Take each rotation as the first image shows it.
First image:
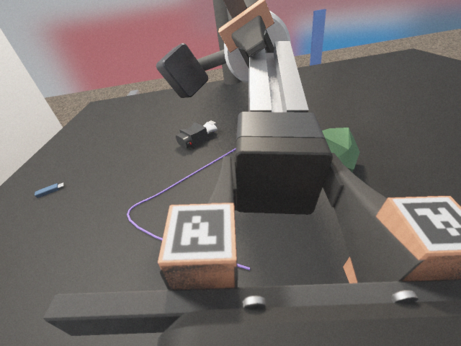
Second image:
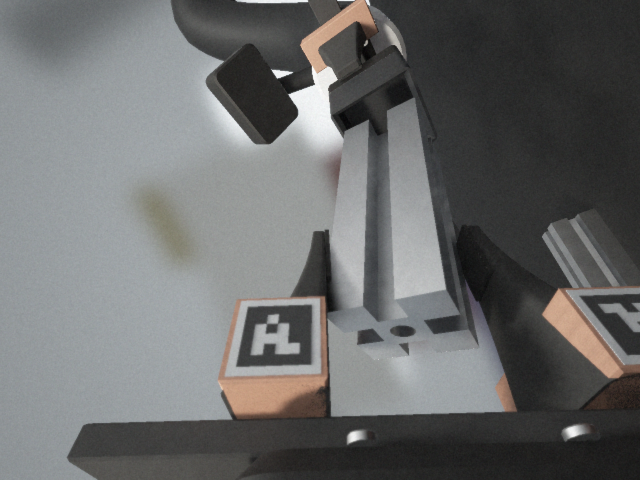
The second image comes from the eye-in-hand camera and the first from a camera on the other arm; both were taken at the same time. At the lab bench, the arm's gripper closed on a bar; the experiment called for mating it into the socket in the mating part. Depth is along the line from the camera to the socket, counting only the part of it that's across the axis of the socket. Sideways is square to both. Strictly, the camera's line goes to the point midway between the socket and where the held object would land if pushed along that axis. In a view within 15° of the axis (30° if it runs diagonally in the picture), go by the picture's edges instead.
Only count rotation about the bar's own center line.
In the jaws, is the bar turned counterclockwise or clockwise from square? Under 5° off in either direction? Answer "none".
Clockwise
